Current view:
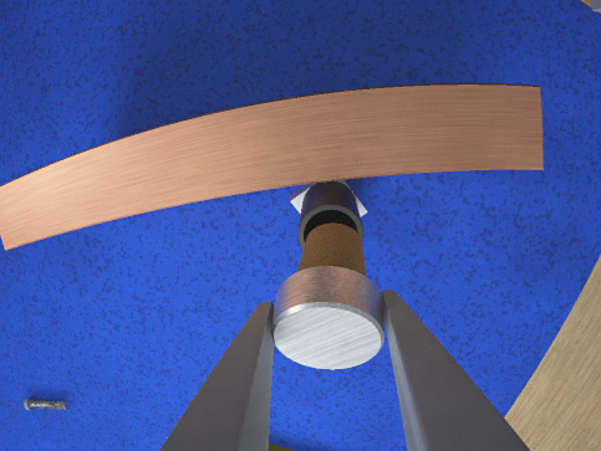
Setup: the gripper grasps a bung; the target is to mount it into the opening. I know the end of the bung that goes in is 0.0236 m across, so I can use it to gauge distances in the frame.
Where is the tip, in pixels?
(334, 245)
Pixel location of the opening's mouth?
(330, 235)
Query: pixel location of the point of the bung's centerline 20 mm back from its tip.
(331, 286)
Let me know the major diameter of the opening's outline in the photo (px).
55 px
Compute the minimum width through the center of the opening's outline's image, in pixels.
50 px
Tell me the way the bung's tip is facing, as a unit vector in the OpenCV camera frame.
[0.03, -0.78, 0.62]
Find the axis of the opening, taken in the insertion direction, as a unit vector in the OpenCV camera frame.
[-0.05, -0.54, 0.84]
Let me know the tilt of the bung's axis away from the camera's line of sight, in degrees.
42 degrees
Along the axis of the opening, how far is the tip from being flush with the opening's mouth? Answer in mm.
30.5 mm
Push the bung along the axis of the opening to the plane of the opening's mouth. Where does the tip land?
(332, 217)
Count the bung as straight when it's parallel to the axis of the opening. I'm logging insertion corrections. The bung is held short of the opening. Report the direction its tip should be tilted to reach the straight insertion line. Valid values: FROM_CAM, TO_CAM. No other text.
FROM_CAM
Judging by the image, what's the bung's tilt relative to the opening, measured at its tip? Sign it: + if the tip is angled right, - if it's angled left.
5°
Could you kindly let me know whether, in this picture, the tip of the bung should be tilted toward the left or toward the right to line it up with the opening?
The tip should be tilted toward the left.
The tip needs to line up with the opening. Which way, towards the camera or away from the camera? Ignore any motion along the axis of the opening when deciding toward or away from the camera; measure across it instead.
away
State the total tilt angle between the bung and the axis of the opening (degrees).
19 degrees
